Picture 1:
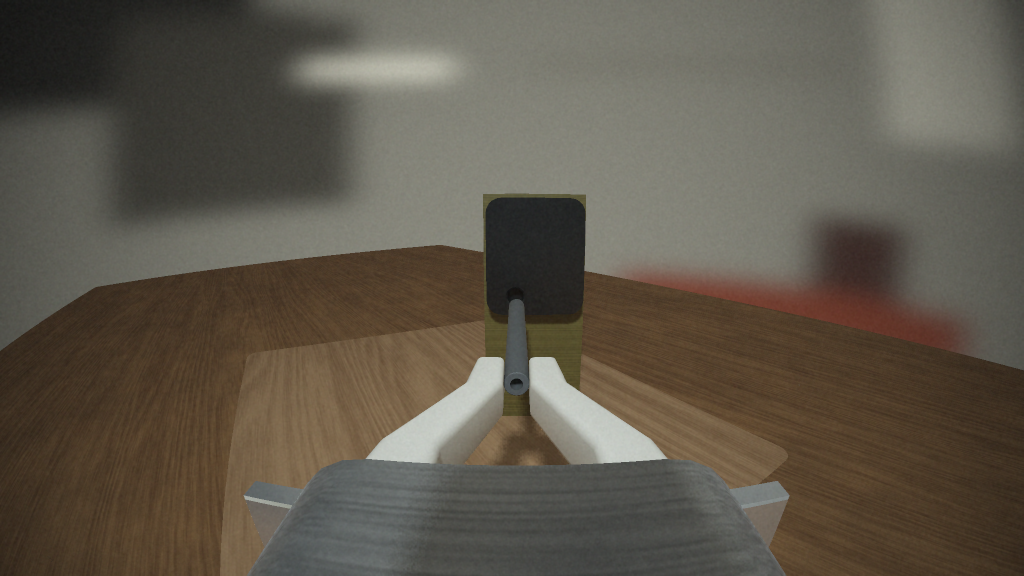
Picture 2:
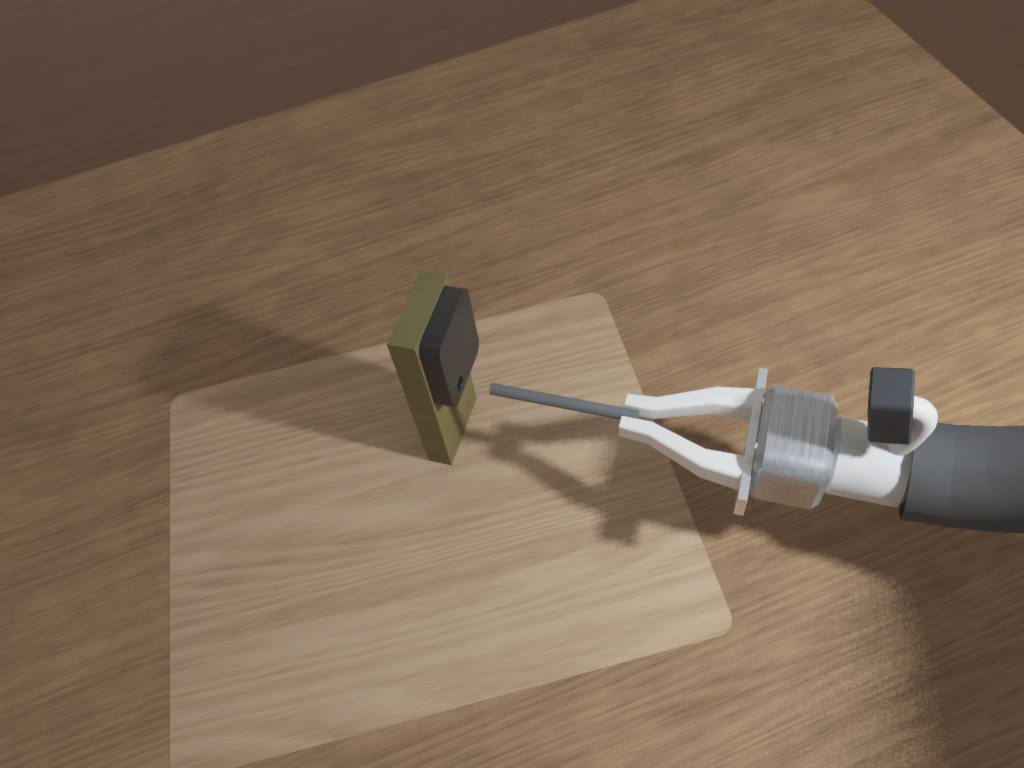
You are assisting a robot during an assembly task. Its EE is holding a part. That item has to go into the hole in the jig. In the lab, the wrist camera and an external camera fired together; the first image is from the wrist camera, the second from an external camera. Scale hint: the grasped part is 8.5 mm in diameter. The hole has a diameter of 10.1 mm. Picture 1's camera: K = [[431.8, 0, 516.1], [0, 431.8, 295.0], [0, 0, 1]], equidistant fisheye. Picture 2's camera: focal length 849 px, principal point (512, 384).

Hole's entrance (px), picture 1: (515, 296)
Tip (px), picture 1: (516, 306)
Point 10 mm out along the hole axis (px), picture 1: (515, 300)
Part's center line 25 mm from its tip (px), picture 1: (516, 318)
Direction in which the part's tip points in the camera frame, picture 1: [0.00, -0.22, 0.98]
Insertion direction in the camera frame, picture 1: [0.00, -0.22, 0.98]
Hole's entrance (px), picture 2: (460, 383)
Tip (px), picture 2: (491, 388)
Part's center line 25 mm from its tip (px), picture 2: (525, 395)
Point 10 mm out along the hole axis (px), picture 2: (473, 386)
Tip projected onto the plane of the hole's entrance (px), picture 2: (460, 382)
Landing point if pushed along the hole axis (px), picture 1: (516, 297)
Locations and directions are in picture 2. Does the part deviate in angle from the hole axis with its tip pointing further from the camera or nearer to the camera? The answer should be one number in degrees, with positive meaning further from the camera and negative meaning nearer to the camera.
0.0
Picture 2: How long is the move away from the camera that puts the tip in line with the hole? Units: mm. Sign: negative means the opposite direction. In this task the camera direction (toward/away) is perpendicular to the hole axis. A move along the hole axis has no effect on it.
-1
